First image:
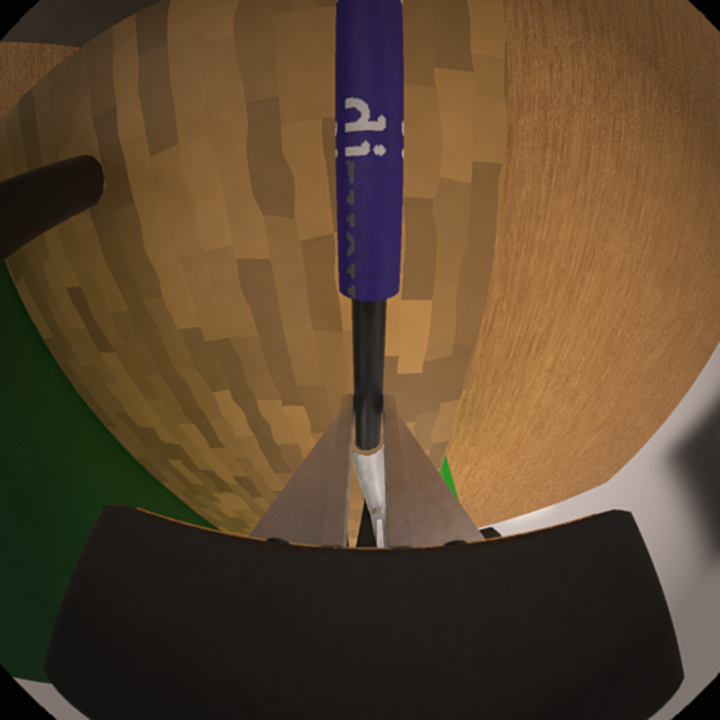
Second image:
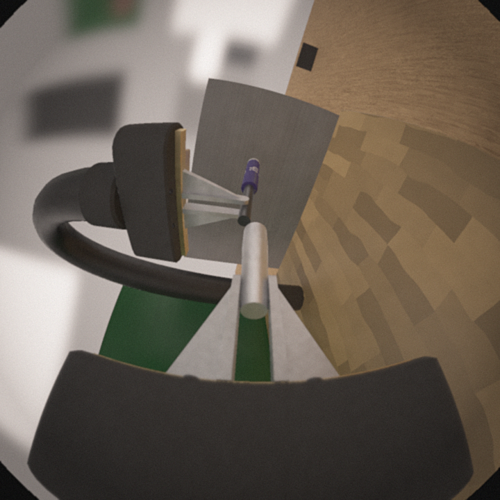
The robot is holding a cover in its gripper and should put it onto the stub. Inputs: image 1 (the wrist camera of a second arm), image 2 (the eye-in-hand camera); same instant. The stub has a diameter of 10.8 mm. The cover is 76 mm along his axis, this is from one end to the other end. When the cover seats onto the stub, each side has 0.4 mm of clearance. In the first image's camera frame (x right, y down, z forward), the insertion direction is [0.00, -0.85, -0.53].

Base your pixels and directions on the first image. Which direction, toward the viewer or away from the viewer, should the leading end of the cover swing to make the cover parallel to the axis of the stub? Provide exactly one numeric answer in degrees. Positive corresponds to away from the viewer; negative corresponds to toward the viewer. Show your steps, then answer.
Leading end at [366, 441]
50 mm back along its center line: [376, 493]
If it were straight, that would be at [366, 494]
The difference has a component of 1.2 px away from the viewer
At about 1.4 px/mm, that's 1.2 / 1.4 = 0.9 mm
Its tail end leans asin(0.9 / 50) = 1° that way, so its leading end points toward the viewer
Answer: 1
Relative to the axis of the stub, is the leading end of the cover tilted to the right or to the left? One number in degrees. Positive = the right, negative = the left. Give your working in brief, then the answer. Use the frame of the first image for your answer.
Leading end at [366, 441]
50 mm back along its center line: [376, 493]
If it were straight, that would be at [366, 494]
The difference has a component of 10.2 px to the right
At about 1.69 px/mm, that's 10.2 / 1.69 = 6.0 mm
Its tail end leans asin(6.0 / 50) = 7° that way, so its leading end points to the left
Answer: -7
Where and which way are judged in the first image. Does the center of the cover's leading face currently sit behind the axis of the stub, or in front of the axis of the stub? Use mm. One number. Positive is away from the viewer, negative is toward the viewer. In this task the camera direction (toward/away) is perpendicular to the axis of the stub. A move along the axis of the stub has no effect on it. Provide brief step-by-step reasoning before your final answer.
The first image: leading end at [366, 441], stub at [367, 439]
The second image: leading end at [255, 232], stub at [243, 221]
Let g be the gap along the axis, d the offset away from the first image's camera, and s the offset to the right in the first image
s ≈ -0.6 mm
In the first image it looks 0.7 mm out along the axis: 0.66 g - 0.75 d = 0.7
In the second image it looks 10.0 mm across the axis (right is positive): 1.0 d - 0.02 s = 10.0
Solving: g = 12.4 mm, d = 10.0 mm
Answer: 10.0
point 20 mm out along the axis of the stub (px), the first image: [367, 467]
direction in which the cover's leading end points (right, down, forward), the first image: [-0.12, -0.83, -0.54]
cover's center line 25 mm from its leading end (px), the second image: [255, 250]
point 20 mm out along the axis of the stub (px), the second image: [241, 235]
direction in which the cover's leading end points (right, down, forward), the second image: [0.02, -0.54, 0.84]
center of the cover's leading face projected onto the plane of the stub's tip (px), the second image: [256, 223]
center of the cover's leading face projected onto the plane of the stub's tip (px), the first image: [366, 422]
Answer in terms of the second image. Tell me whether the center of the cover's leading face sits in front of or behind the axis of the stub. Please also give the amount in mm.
1.0 mm behind
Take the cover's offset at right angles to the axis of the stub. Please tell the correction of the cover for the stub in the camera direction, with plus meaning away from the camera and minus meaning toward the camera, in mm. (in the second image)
-1.0 mm
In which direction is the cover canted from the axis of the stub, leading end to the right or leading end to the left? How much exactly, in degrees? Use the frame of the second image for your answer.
1 deg left
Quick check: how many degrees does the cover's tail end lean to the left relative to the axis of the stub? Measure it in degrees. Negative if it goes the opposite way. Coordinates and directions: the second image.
-1
